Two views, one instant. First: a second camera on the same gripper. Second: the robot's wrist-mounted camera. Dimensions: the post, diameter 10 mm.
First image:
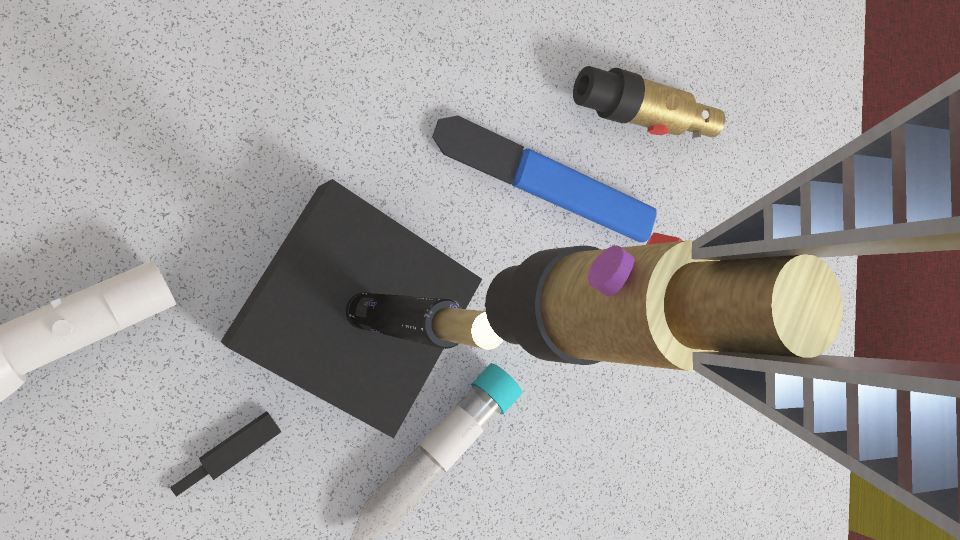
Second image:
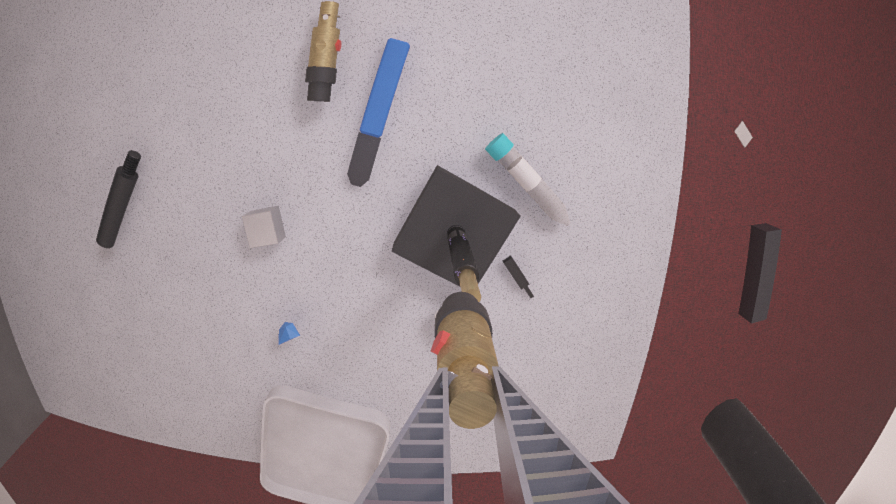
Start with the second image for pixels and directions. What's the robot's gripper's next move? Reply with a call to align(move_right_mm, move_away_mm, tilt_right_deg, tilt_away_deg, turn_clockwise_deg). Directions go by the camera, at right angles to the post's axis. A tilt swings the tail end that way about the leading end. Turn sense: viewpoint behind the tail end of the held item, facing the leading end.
align(7.0, 2.3, 1, 4, 0)
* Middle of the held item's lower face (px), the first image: [519, 304]
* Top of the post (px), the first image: [488, 330]
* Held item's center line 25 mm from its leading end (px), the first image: [578, 305]
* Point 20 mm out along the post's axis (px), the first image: [523, 336]
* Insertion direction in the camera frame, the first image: [-0.40, 0.01, 0.91]
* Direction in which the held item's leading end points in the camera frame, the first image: [-0.46, 0.04, 0.89]
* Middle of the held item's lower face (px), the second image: [460, 309]
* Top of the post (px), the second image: [472, 297]
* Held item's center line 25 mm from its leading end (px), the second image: [463, 331]
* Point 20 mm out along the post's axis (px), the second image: [476, 314]
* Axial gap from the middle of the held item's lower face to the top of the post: 15.8 mm
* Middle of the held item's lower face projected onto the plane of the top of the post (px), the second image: [458, 296]
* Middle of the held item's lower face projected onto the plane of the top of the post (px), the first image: [492, 302]
